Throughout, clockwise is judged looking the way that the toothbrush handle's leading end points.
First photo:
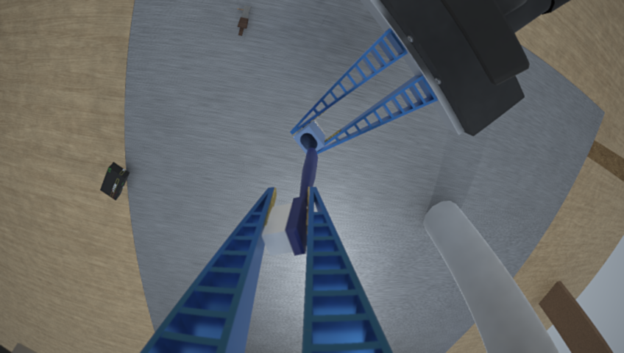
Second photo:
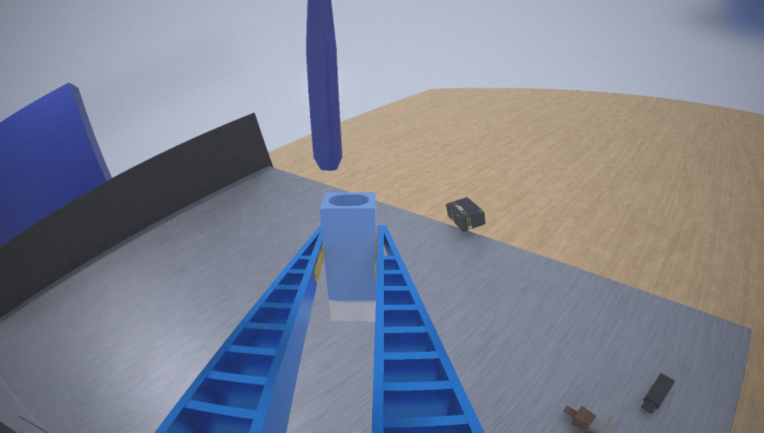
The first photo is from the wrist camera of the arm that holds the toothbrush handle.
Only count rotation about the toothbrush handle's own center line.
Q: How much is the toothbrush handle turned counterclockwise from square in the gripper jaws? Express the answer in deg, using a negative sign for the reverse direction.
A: 14
